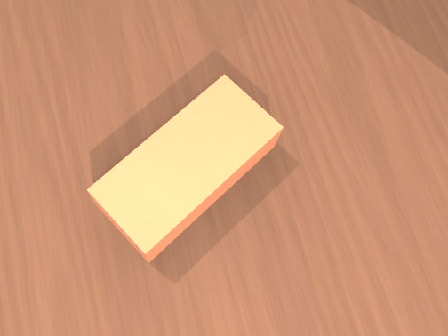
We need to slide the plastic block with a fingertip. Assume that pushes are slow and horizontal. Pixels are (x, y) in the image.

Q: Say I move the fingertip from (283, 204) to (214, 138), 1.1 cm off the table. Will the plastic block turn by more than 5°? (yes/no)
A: yes
